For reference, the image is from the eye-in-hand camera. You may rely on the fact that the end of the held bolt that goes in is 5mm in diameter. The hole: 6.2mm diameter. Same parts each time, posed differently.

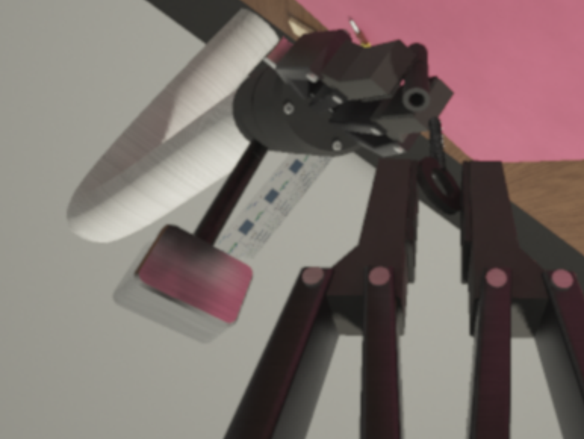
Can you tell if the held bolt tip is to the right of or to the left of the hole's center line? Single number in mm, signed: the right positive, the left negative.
+7
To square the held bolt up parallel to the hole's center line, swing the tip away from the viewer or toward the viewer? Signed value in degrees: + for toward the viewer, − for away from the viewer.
+2
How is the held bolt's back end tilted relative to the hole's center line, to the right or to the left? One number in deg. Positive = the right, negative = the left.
+1
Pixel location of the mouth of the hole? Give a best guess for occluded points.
[416, 99]

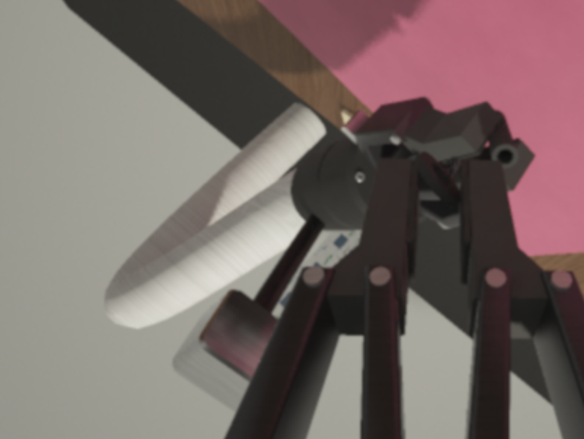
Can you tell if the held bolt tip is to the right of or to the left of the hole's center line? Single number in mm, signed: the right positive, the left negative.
-20
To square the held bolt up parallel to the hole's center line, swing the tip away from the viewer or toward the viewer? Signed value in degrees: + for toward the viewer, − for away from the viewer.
+19
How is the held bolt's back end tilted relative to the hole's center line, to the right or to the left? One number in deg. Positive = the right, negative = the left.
-5
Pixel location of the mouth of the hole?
[505, 156]

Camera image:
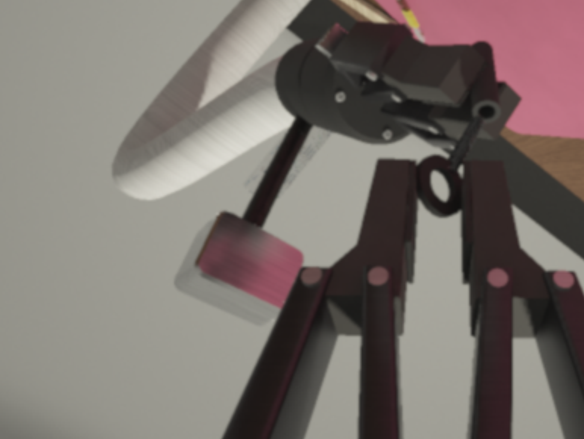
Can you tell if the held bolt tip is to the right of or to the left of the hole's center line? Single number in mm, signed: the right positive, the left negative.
-3
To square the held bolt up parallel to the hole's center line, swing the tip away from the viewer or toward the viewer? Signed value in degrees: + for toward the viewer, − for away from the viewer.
+8
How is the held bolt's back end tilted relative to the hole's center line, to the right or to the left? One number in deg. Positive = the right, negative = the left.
-20
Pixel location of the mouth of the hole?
[486, 112]

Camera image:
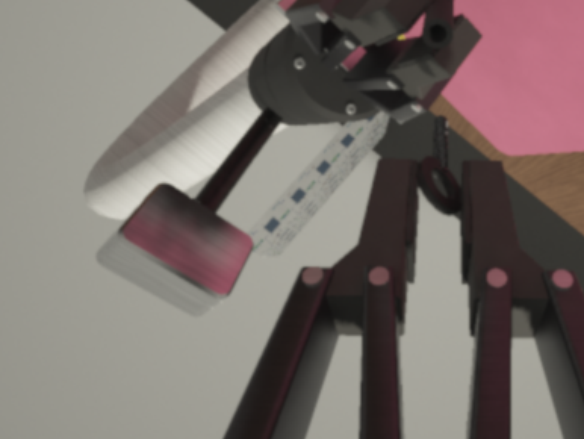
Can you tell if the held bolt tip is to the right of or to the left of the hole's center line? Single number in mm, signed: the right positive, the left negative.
+3
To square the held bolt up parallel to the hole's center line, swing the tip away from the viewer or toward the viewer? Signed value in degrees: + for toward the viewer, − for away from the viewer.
0
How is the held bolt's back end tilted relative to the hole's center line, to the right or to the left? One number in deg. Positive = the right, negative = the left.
+1
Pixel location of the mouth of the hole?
[437, 33]

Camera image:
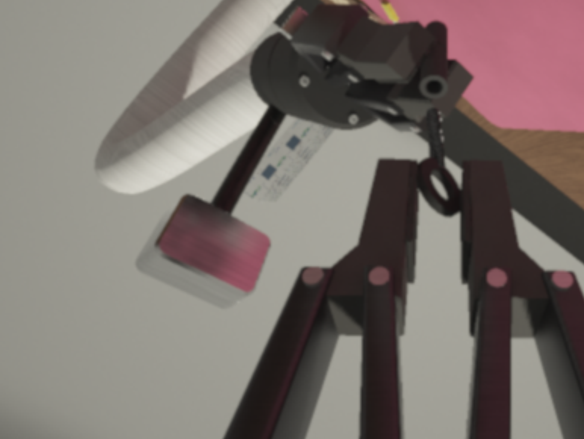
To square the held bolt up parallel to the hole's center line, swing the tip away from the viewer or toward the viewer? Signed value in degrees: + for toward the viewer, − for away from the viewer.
+1
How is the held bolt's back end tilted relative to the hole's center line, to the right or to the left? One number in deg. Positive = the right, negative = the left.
+4
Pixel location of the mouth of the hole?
[433, 87]

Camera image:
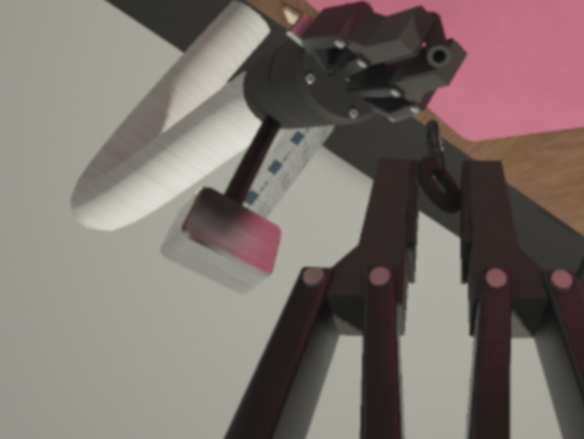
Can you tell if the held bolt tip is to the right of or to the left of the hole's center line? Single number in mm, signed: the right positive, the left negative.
-8
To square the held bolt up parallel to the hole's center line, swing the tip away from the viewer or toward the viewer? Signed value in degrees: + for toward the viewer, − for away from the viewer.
+5
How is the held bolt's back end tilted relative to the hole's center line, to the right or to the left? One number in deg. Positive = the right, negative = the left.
-1
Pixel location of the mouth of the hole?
[439, 56]

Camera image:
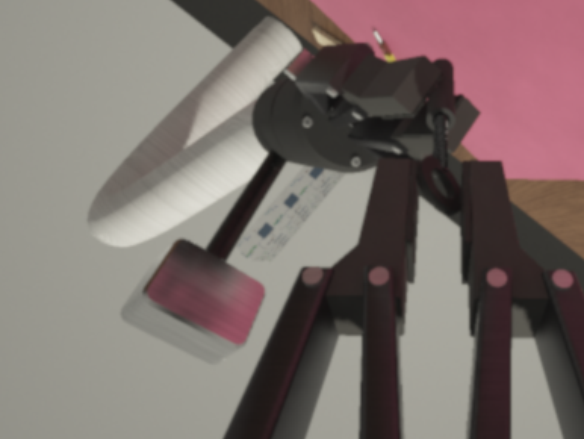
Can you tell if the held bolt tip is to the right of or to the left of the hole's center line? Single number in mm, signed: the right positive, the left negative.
0
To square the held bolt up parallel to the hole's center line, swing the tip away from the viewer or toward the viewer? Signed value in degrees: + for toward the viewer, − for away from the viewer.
0
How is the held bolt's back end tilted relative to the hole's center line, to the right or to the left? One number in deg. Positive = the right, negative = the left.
0
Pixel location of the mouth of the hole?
[440, 120]

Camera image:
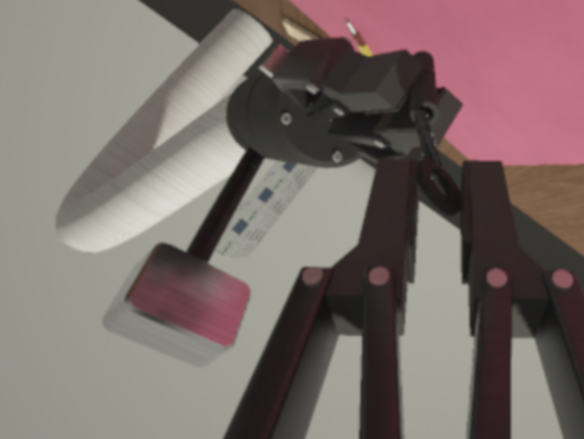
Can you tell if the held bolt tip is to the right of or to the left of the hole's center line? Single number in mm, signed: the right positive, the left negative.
-2
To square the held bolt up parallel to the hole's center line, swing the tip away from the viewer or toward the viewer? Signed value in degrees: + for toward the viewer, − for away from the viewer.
-3
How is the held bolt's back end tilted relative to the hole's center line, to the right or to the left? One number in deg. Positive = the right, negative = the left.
+8
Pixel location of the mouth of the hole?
[425, 114]
